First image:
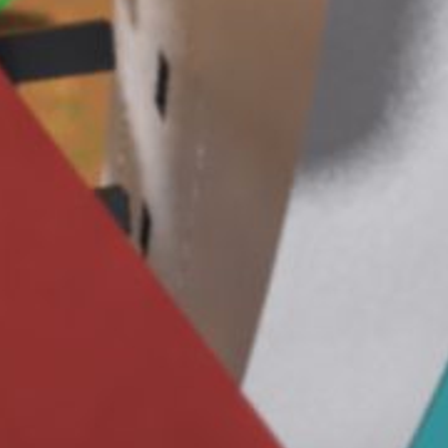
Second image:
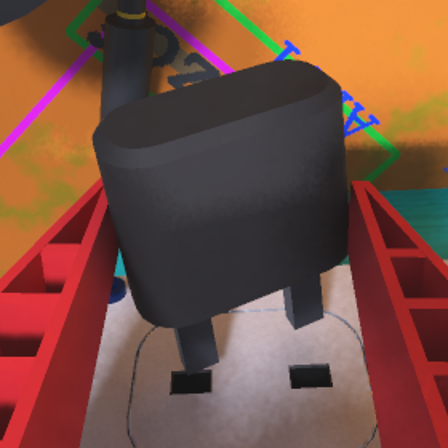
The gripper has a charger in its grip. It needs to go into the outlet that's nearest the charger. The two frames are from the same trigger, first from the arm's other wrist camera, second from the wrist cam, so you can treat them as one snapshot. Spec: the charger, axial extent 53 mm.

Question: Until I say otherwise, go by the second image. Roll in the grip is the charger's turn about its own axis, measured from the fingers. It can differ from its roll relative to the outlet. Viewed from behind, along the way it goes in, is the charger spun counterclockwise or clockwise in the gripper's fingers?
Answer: counterclockwise
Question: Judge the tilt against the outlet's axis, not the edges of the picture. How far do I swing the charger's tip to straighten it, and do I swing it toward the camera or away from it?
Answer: 2°, toward the camera
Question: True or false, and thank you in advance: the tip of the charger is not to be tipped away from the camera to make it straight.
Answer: True
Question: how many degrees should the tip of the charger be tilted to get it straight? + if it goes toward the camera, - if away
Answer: +2°
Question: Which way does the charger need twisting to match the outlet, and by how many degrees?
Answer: Clockwise, 21°
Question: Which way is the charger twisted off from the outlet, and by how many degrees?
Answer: Counterclockwise, 21°
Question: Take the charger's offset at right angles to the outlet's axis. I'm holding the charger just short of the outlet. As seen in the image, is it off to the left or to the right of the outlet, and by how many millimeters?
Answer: To the right, 0.8 mm
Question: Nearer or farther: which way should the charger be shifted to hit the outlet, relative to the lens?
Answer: Nearer
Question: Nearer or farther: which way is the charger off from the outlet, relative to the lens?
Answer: Farther
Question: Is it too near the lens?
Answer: No
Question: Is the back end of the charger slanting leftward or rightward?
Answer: It slants leftward.
